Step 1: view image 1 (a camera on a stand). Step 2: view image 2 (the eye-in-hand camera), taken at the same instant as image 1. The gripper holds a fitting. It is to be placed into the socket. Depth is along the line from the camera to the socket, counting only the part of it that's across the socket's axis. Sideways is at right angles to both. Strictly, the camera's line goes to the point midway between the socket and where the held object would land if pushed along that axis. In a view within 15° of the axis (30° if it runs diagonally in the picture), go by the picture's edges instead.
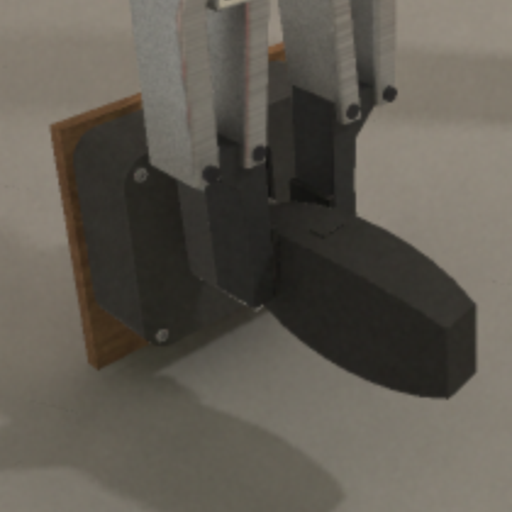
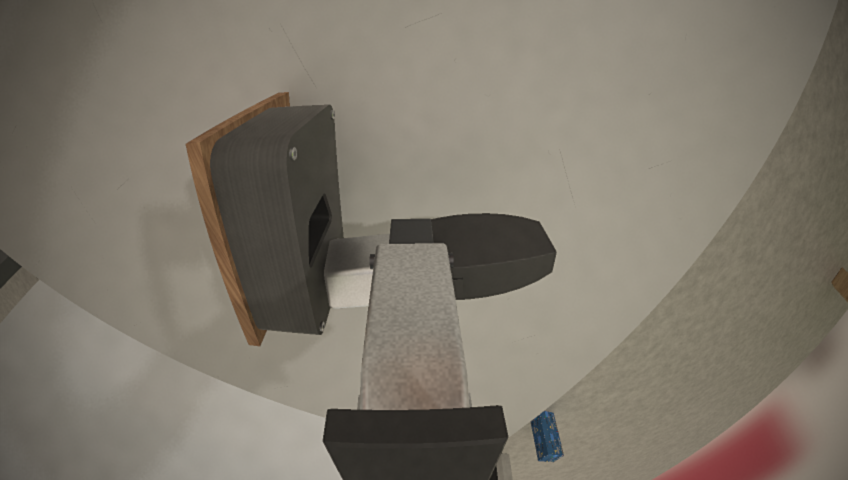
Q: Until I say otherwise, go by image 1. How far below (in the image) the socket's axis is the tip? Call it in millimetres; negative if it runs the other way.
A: 13.2
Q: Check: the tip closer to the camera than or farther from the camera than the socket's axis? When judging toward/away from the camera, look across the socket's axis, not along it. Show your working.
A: Image 1: tip at (201, 213), socket at (251, 190)
Image 2: tip at (330, 267), socket at (319, 224)
Let g be the gap along the axis, d the offset away from image 1's camera, and s the offset downward in image 1
s ≈ 13.2 mm
In image 1 it looks -10.4 mm out along the axis: 0.69 g + 0.72 d - 0.02 s = -10.4
In image 2 it looks 19.2 mm across the axis (down is positive): -0.98 d + 0.21 s = 19.2
Solving: g = 2.8 mm, d = -16.8 mm
Answer: closer
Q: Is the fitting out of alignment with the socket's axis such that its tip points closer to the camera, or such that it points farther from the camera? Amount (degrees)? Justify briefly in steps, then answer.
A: If it were straight, the fitting would be seen about 42° from end-on
It's seen about 49° from end-on
Its back end leans 49 - 42 = 7° farther from the camera, so its tip points closer to the camera
Answer: 7 degrees closer
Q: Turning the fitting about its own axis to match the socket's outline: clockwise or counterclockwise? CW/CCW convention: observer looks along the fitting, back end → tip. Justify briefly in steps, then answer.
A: Across its tip, its midline runs from (183, 224) to (219, 201)
Matched to the socket, that would run from (182, 223) to (219, 203)
So it's rolled about 5° counterclockwise
Answer: clockwise
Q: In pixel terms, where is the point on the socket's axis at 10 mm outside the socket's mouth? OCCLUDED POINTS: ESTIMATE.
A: (271, 200)
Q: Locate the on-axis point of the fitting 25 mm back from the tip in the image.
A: (259, 244)
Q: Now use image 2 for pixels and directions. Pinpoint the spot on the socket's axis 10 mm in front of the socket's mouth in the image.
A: (342, 224)
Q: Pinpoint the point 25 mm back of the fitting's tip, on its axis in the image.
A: (386, 262)
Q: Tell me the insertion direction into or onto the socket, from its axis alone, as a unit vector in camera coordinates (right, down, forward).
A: [-1.00, -0.03, -0.01]
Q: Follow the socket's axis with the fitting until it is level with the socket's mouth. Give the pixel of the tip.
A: (324, 267)
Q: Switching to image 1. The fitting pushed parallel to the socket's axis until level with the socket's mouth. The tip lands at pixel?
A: (196, 210)
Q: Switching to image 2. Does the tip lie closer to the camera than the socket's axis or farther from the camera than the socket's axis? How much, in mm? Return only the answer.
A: 10.4 mm farther
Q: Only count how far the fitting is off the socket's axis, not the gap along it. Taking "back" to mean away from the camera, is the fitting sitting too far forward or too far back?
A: too far back
